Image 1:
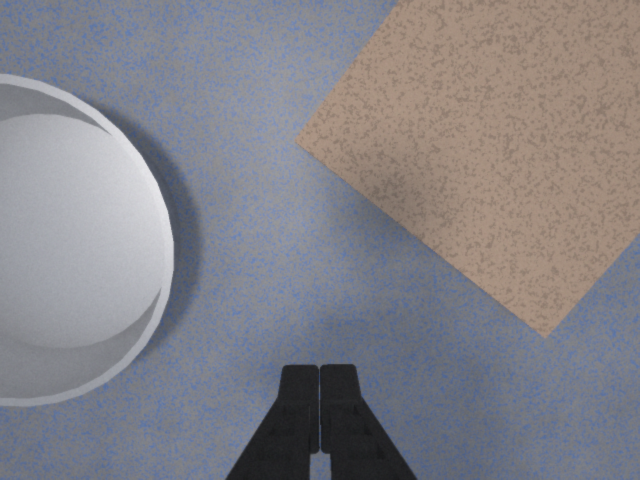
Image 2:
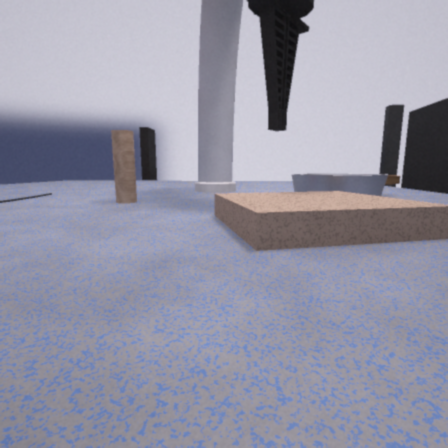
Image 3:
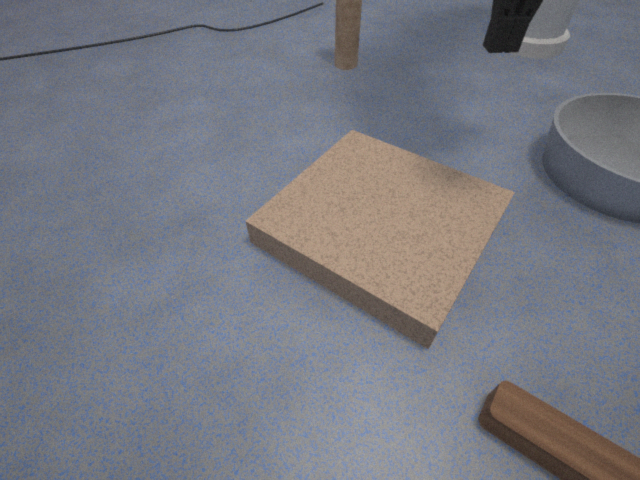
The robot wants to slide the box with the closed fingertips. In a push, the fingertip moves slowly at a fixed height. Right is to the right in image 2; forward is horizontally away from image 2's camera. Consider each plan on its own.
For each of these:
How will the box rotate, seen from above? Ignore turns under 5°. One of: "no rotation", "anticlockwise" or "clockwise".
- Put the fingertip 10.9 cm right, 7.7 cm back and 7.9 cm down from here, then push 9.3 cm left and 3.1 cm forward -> anticlockwise
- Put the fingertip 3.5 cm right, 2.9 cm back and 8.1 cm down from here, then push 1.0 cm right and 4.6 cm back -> clockwise
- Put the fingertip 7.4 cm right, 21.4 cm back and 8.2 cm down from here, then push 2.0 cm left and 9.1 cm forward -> anticlockwise
